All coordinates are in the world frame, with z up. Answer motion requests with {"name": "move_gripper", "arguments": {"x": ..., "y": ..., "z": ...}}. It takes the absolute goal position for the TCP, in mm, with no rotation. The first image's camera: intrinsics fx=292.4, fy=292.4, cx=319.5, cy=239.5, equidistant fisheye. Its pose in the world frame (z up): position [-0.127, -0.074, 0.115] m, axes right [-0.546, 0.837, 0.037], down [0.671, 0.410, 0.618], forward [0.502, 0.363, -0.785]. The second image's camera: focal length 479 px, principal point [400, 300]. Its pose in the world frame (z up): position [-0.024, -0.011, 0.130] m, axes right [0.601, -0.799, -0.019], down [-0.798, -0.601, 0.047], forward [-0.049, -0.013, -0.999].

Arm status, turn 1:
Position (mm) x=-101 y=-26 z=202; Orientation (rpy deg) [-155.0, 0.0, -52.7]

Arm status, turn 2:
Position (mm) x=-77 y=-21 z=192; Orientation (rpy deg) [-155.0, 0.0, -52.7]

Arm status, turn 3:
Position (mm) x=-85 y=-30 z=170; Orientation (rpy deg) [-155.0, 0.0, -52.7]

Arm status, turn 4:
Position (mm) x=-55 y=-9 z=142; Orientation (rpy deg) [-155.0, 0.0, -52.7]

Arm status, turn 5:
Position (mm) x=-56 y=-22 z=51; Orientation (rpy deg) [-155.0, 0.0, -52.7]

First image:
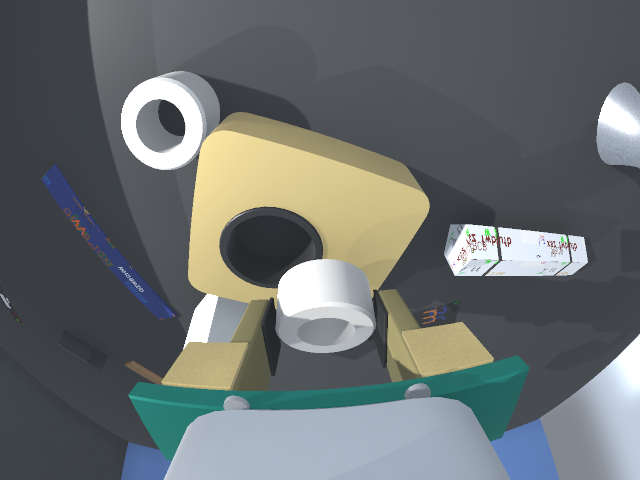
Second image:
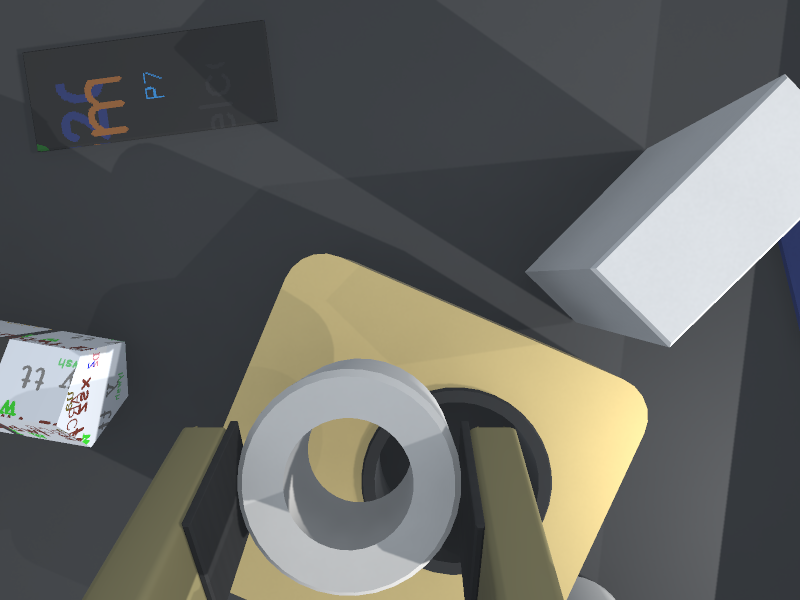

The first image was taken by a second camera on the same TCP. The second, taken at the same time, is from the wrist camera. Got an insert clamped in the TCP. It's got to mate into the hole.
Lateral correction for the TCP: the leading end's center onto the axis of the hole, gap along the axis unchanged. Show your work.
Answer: Now at x=-56 y=-22 z=51
Move by x=3 y=-23 z=0
x: -56 + 3 = -53
y: -22 - 23 = -45
z: 51 + 0 = 51
=> {"name": "move_gripper", "arguments": {"x": -53, "y": -45, "z": 51}}
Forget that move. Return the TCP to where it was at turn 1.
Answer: {"name": "move_gripper", "arguments": {"x": -101, "y": -26, "z": 202}}
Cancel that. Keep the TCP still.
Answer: {"name": "move_gripper", "arguments": {"x": -56, "y": -22, "z": 51}}
